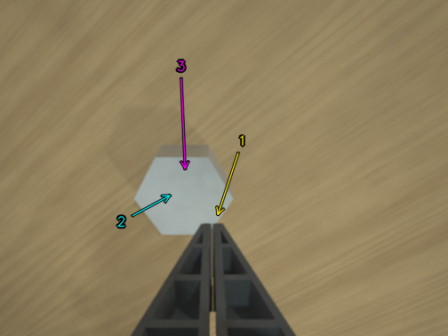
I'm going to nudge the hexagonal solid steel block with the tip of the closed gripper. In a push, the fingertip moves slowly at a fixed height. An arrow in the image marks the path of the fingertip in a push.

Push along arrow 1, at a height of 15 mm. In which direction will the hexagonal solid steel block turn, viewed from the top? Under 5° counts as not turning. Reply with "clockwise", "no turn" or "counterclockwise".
clockwise
